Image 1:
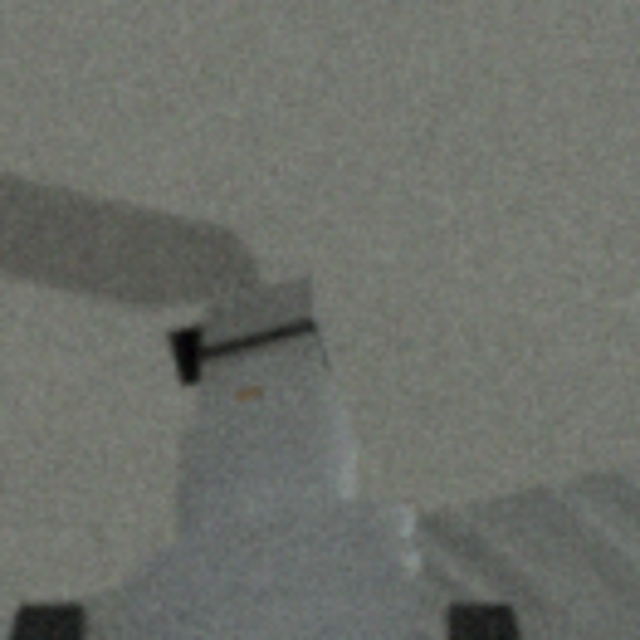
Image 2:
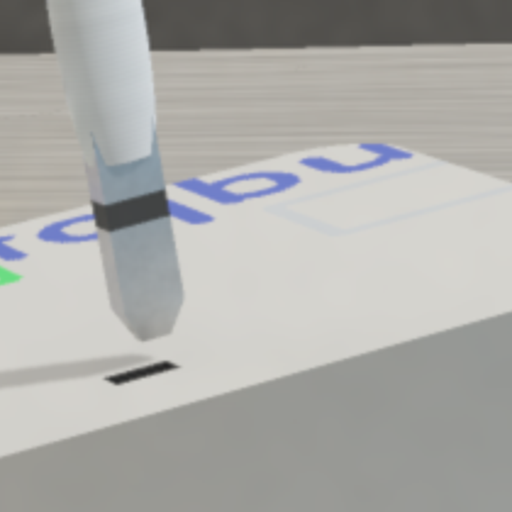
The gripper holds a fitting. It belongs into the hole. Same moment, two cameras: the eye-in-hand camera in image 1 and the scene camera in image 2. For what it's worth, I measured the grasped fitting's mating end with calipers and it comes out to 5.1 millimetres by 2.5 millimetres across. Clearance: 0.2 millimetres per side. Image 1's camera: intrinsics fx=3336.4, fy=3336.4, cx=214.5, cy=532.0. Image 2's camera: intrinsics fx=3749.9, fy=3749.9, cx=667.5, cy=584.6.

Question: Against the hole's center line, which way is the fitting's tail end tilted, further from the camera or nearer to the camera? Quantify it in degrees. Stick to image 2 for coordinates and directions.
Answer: Nearer, 1 degree

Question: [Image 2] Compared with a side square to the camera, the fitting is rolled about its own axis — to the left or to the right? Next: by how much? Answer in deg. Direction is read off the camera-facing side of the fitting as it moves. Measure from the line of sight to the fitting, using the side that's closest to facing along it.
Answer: Right, 23 degrees

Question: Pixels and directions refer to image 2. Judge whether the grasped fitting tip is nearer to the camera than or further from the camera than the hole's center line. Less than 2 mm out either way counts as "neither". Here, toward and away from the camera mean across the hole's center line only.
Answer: Further

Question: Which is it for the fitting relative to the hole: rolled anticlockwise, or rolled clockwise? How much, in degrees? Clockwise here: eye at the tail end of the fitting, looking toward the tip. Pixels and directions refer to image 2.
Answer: Anticlockwise, 2 degrees

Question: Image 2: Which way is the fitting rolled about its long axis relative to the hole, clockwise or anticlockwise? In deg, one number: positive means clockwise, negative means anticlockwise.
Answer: -2
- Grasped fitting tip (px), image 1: (265, 300)
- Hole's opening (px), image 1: (229, 346)
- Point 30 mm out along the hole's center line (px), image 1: (222, 560)
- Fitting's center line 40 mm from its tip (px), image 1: (265, 615)
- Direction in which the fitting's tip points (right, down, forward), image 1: [0.01, -0.35, 0.94]
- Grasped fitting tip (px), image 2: (153, 336)
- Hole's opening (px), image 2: (141, 372)
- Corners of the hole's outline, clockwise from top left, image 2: (101, 378), (166, 360), (181, 367), (116, 385)
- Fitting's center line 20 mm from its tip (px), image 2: (108, 85)
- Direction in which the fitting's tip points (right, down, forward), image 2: [0.12, 0.92, 0.36]
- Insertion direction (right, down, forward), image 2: [0.12, 0.93, 0.35]
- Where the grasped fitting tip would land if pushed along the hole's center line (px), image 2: (157, 359)
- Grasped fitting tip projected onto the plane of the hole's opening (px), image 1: (265, 289)
